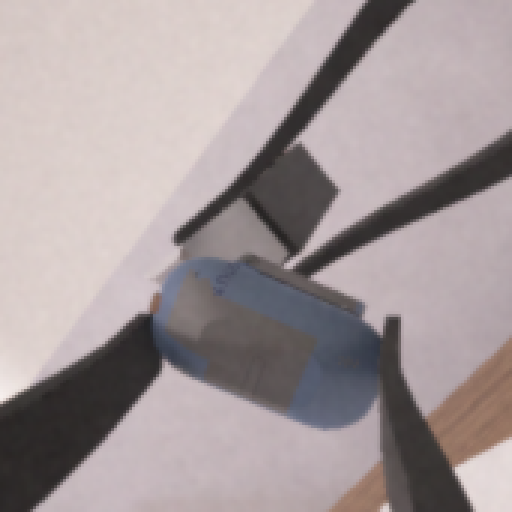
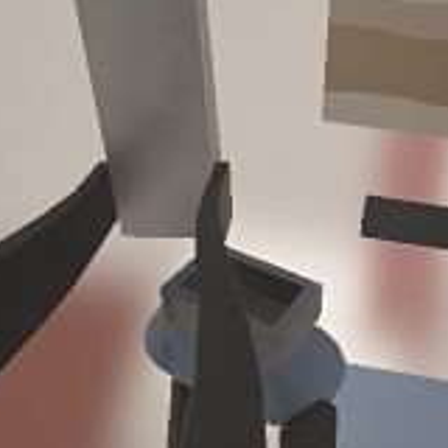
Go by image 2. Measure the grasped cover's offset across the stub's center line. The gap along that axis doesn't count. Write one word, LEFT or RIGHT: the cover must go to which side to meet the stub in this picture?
LEFT
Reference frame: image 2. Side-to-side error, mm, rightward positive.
12.8 mm
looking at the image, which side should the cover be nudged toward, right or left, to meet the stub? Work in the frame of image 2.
left
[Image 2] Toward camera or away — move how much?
19.3 mm away from the camera.
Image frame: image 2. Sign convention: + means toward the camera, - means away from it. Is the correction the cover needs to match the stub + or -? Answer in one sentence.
The correction is -.
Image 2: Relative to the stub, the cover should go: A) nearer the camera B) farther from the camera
B
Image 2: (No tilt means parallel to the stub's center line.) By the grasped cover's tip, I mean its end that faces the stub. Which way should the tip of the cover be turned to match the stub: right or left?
Left
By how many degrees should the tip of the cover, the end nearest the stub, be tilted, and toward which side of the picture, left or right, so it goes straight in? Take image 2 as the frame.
3° to the left
